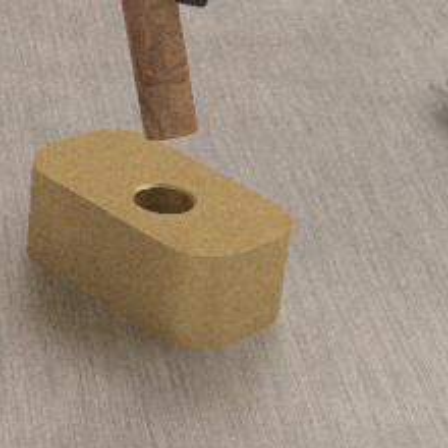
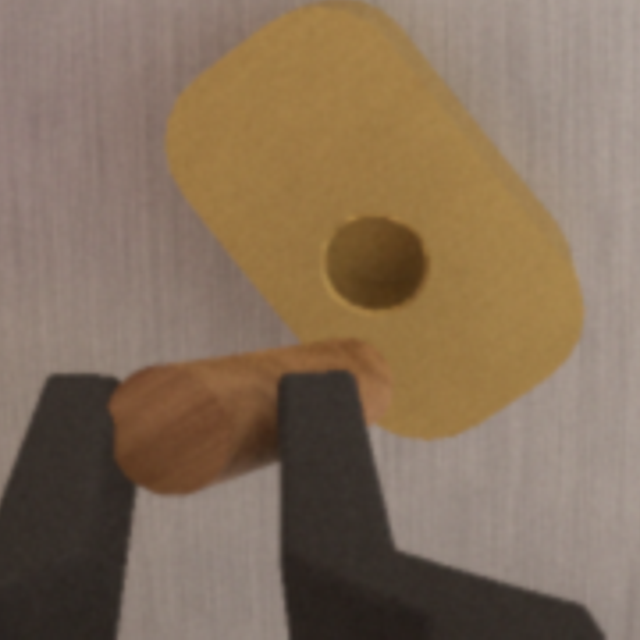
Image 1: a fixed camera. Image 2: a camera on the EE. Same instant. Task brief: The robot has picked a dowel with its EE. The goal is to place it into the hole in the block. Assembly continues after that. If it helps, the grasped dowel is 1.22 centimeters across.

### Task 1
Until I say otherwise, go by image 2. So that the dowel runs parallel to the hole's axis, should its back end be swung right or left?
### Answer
Right
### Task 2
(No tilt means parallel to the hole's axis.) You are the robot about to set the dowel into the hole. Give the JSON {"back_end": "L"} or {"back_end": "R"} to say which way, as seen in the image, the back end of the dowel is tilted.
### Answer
{"back_end": "L"}
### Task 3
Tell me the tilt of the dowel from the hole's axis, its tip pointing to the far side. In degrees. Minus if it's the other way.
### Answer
11.4
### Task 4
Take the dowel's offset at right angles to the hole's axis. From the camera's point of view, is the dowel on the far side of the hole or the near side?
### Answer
The far side
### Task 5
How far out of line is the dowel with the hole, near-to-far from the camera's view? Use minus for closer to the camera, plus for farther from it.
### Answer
+10 mm
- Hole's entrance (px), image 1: (163, 198)
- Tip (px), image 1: (171, 133)
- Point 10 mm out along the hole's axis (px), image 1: (168, 159)
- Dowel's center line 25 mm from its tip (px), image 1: (152, 20)
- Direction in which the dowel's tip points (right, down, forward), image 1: [0.16, 0.92, 0.37]
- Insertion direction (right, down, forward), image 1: [-0.12, 0.81, 0.57]
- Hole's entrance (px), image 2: (374, 265)
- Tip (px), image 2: (346, 384)
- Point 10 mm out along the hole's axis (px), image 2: (367, 286)
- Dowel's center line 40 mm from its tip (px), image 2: (197, 423)
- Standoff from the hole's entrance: 21 mm
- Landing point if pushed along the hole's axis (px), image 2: (363, 329)
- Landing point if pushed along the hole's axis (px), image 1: (162, 218)
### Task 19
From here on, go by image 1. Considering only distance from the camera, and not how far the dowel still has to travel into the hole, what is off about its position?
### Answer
It is too close to the camera
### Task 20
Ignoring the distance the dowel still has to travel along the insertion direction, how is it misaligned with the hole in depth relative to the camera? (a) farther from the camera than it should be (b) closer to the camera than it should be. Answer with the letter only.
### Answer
b
